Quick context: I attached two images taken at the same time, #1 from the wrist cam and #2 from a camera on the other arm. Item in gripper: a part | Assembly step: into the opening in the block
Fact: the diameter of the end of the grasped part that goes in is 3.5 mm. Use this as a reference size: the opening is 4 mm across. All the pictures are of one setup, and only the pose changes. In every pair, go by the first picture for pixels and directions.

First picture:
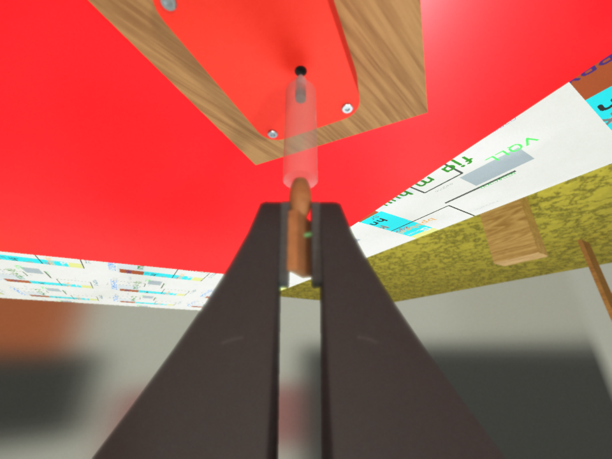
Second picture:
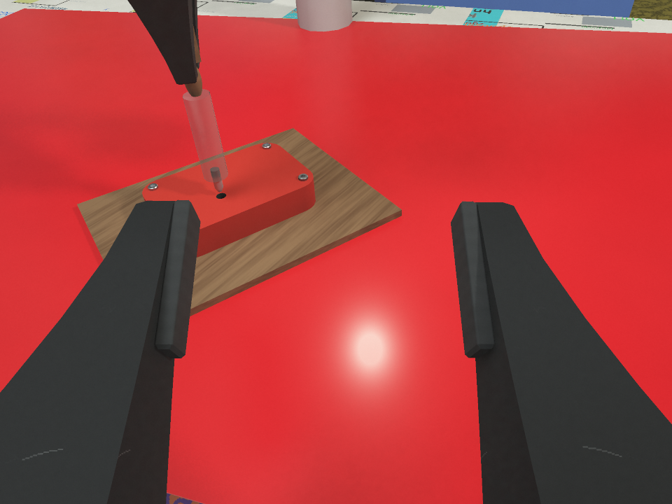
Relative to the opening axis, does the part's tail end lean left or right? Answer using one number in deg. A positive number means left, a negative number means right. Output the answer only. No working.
0

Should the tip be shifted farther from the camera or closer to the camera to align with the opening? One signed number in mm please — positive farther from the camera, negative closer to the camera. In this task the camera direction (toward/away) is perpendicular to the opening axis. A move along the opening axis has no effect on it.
0

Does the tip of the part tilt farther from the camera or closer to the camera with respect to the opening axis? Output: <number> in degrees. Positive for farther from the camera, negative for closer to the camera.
0

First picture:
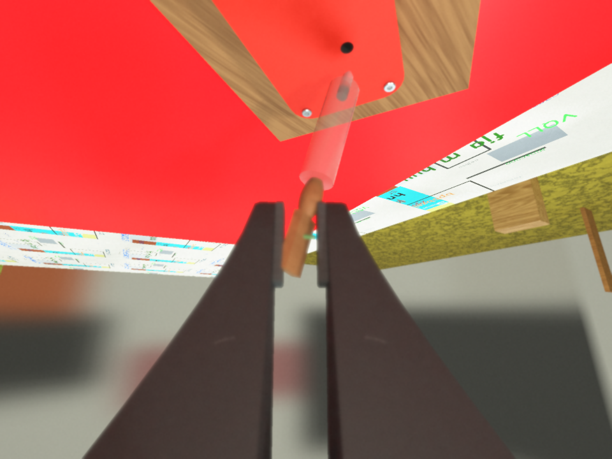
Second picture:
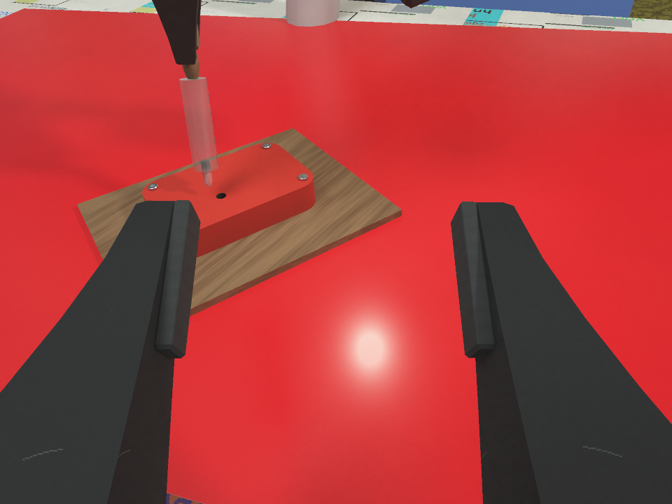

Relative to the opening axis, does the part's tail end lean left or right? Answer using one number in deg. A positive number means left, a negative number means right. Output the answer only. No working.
15

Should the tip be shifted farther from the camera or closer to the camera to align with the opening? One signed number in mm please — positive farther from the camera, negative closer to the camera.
-4

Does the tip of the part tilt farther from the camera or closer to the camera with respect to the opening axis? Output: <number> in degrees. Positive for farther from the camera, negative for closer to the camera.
7

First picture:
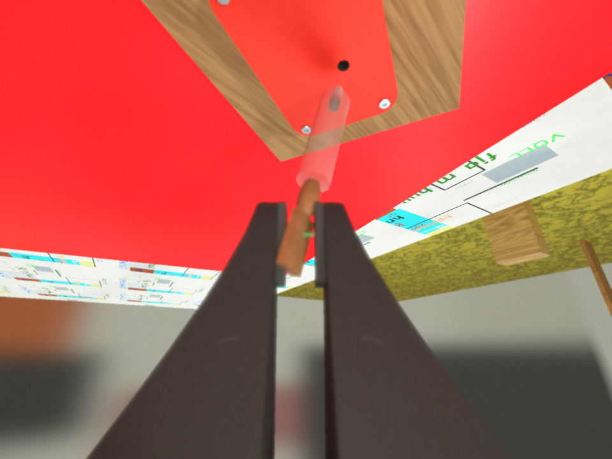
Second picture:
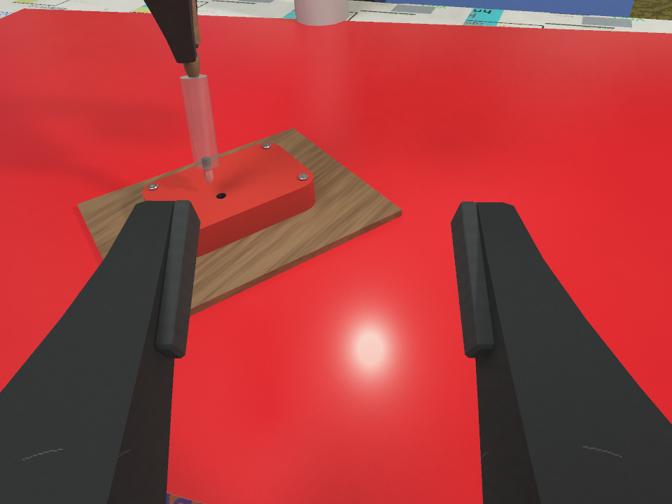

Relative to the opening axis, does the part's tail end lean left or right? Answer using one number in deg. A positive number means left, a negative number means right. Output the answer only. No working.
13

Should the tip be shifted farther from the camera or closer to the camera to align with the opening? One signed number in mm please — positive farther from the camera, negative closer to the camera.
-3

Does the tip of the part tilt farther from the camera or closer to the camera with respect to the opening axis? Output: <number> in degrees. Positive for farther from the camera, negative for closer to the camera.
6
